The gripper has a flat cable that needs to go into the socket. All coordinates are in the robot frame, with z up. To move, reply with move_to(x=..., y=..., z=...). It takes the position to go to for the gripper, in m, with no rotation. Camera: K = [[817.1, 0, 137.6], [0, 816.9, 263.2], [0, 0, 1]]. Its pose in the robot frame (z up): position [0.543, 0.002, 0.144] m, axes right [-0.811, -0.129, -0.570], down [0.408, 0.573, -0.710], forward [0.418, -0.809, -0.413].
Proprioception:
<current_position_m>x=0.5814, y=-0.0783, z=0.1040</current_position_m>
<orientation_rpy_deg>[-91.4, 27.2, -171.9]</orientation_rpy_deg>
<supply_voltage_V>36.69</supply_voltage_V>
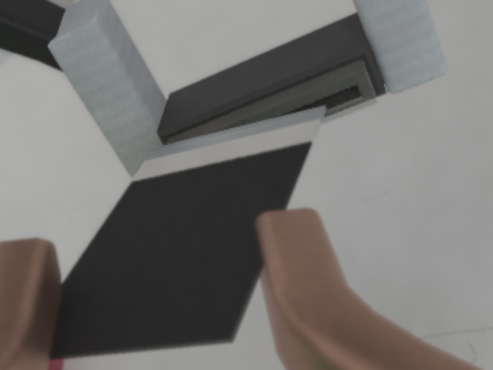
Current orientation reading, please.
[-91.4, 27.2, -171.9]
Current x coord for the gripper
0.5814 m
